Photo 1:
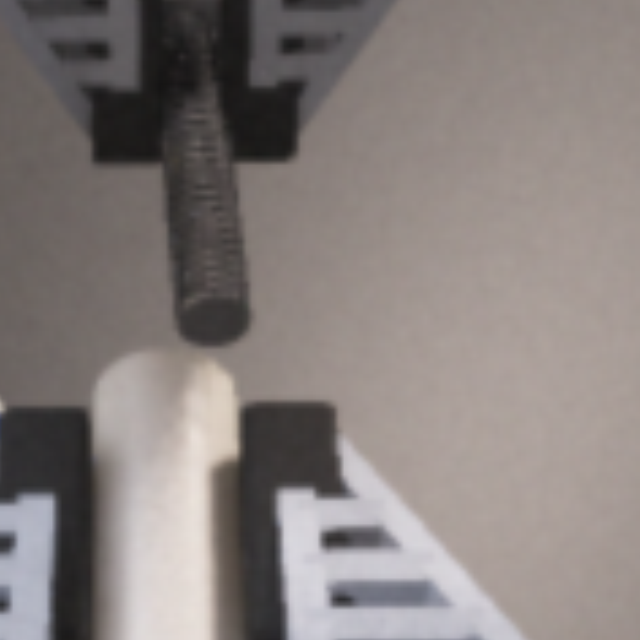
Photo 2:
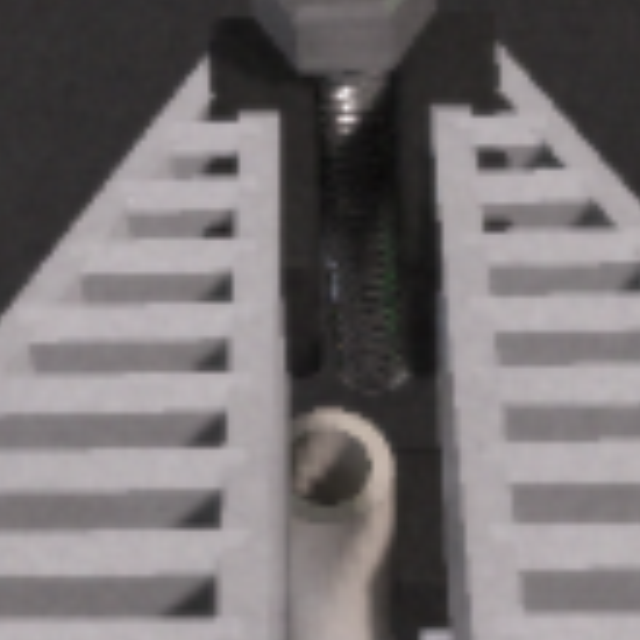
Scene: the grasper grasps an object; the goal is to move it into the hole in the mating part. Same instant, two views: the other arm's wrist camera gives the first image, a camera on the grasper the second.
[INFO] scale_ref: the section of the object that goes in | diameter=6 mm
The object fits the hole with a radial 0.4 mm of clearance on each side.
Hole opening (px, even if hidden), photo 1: (164, 398)
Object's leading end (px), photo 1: (213, 322)
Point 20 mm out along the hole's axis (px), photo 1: (161, 213)
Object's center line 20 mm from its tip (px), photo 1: (197, 155)
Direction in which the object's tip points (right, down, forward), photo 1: [0.01, 0.72, -0.69]
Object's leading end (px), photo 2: (374, 360)
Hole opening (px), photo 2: (327, 465)
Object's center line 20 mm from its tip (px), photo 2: (360, 188)
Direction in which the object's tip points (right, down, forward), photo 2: [0.10, 0.67, 0.73]
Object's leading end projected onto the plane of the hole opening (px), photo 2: (376, 435)
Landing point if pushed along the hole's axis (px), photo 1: (218, 422)

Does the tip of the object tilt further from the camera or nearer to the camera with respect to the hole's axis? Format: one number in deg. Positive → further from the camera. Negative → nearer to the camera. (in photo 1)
0

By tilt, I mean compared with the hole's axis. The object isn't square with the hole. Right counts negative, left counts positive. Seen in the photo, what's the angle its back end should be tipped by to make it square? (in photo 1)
-2°

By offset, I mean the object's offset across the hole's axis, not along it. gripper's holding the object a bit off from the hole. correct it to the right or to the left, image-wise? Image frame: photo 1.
to the left

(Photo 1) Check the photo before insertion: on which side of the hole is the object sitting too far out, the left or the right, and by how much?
The right, 3.7 mm

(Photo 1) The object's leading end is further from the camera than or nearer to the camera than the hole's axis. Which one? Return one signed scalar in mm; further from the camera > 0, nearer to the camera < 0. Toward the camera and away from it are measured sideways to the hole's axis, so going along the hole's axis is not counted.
2.7
